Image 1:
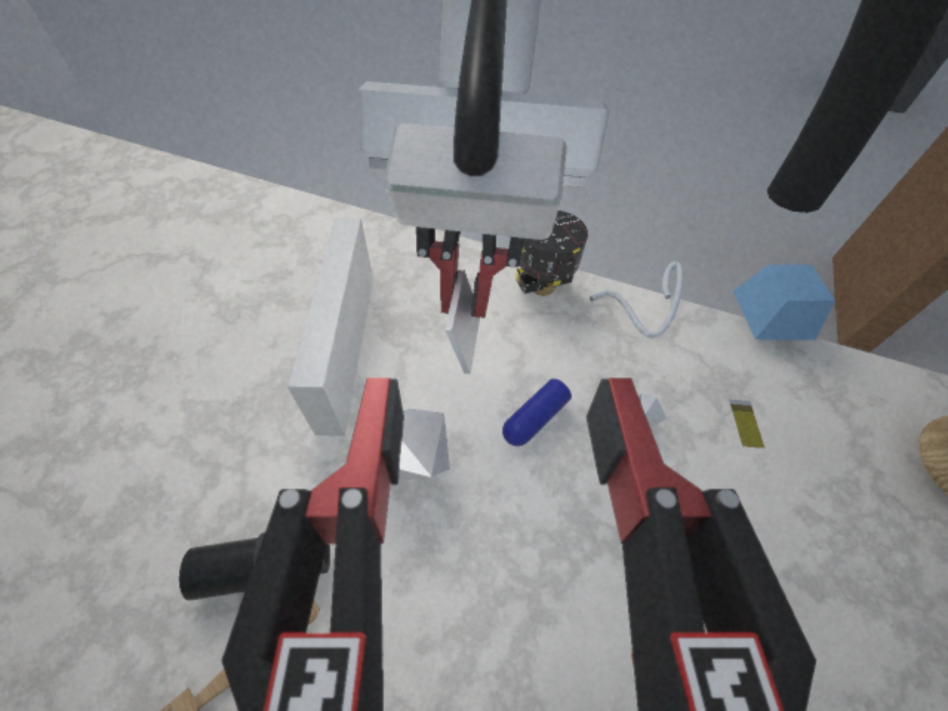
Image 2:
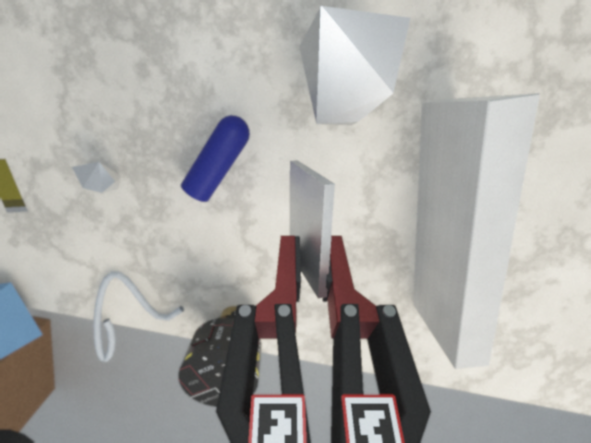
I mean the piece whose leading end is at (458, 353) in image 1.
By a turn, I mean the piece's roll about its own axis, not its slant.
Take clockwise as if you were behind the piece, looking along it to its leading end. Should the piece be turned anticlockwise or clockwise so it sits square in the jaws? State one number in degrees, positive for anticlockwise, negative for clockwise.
17
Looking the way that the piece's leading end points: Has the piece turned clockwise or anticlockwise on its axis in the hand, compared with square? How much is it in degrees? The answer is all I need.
clockwise, 17 deg
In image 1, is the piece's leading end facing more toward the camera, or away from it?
toward
